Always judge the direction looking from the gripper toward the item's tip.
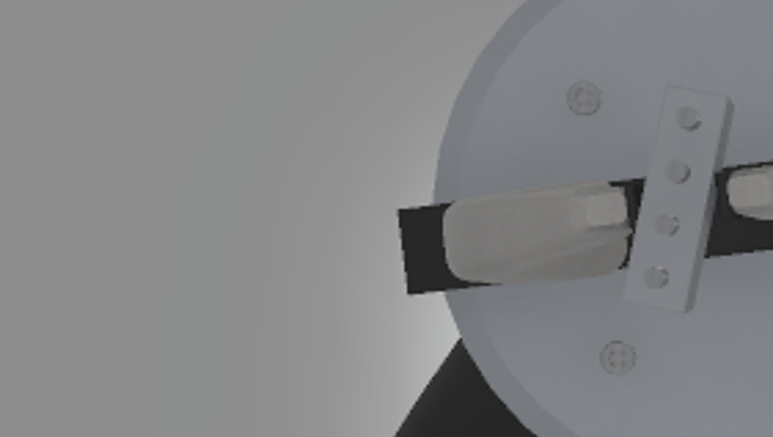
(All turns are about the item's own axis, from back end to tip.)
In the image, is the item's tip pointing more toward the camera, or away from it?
toward
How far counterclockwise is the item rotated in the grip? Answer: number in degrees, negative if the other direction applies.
19
